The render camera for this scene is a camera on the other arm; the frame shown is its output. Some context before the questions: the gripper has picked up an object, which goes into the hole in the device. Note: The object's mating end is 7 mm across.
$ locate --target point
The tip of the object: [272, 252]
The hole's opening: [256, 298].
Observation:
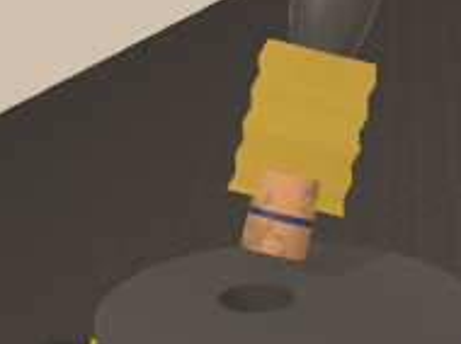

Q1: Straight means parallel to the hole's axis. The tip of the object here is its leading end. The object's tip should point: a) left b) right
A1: b
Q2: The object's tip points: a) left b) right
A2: a
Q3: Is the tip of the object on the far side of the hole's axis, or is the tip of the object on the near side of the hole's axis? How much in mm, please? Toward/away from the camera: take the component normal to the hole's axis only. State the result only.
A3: far side, 3.8 mm
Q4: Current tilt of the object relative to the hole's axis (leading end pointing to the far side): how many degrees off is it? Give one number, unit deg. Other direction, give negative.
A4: -15
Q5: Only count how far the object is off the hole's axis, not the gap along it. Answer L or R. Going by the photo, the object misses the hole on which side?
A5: R
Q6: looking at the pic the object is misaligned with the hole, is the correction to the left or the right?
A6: to the left
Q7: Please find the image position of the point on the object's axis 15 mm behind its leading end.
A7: [306, 113]
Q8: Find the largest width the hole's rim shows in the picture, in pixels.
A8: 77 px
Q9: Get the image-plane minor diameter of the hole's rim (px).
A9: 29 px
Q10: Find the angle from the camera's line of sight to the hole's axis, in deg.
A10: 68°
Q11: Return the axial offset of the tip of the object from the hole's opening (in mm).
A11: 3.6 mm
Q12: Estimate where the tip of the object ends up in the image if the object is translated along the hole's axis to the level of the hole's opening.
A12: [273, 284]
